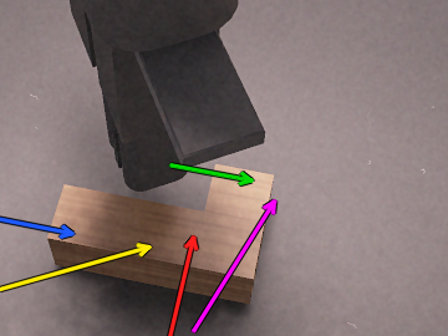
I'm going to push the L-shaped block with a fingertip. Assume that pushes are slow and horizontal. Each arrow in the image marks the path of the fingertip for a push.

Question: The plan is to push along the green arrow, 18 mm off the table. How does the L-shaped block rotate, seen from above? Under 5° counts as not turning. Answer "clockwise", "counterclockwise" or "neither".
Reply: clockwise
